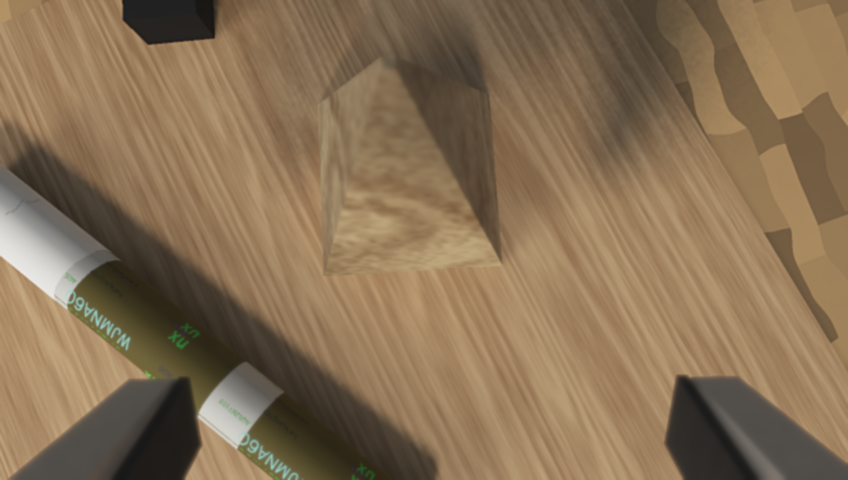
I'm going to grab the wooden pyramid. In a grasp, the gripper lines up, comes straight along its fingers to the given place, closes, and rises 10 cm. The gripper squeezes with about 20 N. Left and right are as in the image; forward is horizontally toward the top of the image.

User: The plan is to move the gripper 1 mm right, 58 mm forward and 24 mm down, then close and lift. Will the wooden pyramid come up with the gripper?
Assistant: Yes.

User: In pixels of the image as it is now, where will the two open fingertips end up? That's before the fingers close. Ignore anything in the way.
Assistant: (263, 97) and (610, 94)
